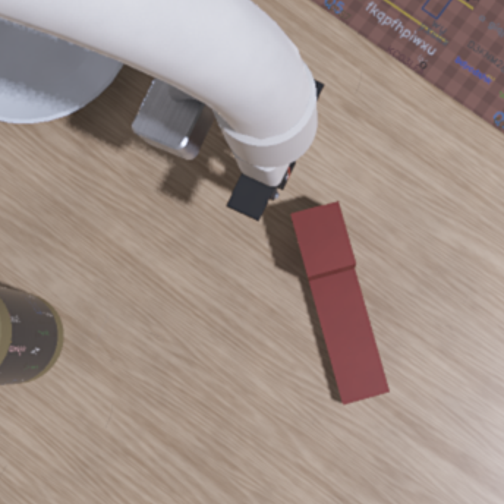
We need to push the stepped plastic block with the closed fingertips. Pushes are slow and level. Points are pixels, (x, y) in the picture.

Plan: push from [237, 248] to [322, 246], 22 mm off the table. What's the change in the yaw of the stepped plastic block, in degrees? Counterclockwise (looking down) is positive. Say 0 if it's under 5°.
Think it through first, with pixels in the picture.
In the picture, it goes mostly right.
The center of mass is at [333, 280].
The push's line passes above the center of mass.
Pushing right, above the center of mass, turns it clockwise.
Answer: -21
